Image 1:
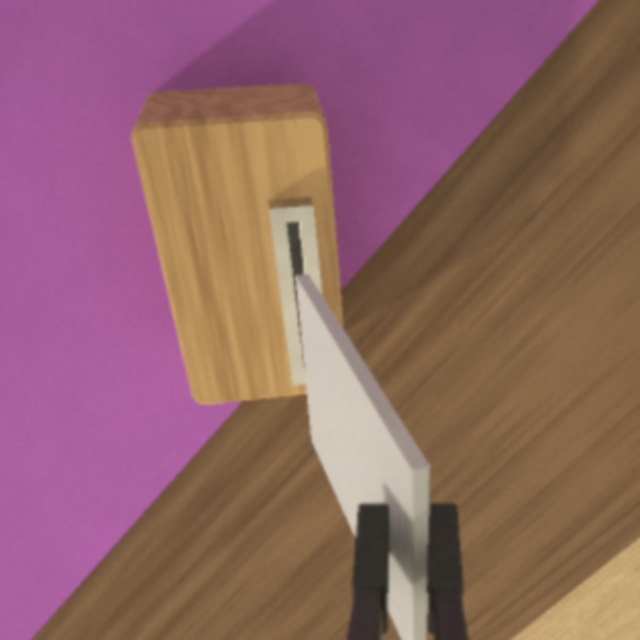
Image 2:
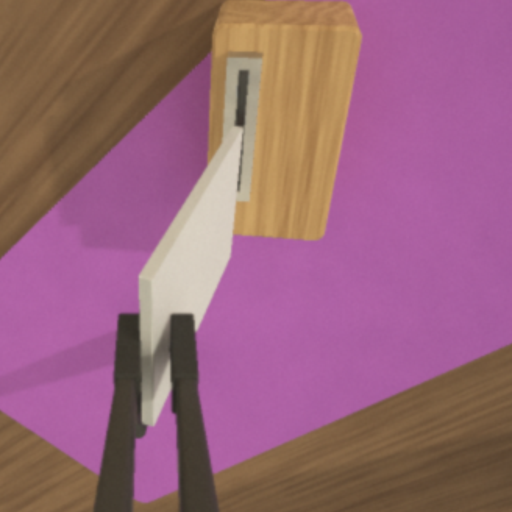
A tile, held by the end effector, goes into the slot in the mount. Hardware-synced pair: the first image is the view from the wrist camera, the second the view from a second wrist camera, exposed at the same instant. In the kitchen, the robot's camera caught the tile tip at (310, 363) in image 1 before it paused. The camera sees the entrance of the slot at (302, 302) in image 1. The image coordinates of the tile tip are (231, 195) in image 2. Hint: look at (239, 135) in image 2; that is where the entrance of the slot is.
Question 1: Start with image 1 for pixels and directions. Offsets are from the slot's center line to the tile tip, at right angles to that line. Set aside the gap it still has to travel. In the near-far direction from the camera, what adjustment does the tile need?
Move it farther from the camera.
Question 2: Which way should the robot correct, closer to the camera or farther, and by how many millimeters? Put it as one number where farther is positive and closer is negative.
+2.7 mm
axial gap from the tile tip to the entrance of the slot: 37.8 mm
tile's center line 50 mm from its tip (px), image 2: (180, 295)
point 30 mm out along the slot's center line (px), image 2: (233, 175)
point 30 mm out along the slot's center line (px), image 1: (309, 356)
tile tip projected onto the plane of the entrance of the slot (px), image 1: (300, 293)
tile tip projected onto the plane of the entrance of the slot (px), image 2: (238, 142)
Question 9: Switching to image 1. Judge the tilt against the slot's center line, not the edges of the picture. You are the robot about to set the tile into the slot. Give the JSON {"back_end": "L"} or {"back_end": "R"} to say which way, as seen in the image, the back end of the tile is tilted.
{"back_end": "R"}
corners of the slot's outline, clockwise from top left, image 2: (238, 70), (248, 70), (239, 191), (230, 191)
